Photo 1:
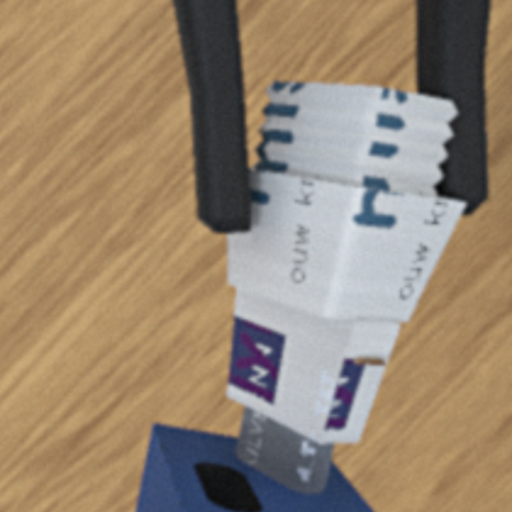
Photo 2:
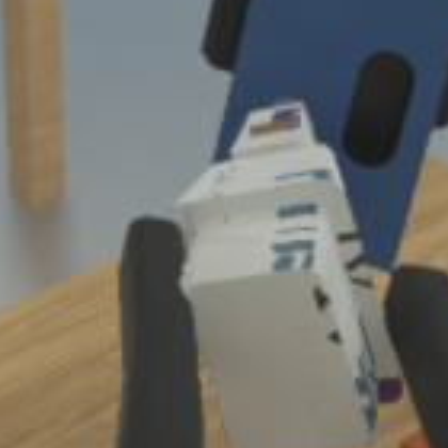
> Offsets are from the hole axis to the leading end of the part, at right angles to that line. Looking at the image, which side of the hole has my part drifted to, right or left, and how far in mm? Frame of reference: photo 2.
Left, 10 mm
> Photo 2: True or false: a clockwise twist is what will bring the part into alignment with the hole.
True
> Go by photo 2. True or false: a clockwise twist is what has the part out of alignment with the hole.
False
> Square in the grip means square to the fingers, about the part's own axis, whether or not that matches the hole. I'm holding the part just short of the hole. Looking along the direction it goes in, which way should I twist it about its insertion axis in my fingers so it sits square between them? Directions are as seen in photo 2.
Clockwise
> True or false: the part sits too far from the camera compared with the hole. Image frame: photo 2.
True
